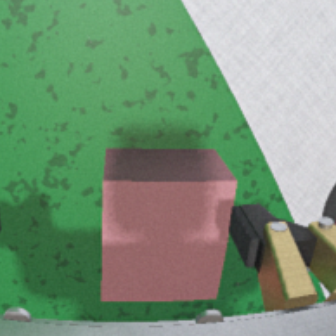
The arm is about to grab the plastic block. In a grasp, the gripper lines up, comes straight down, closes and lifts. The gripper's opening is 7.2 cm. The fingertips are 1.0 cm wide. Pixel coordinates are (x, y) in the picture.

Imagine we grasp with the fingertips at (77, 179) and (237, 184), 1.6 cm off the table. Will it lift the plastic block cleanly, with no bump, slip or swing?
Yes
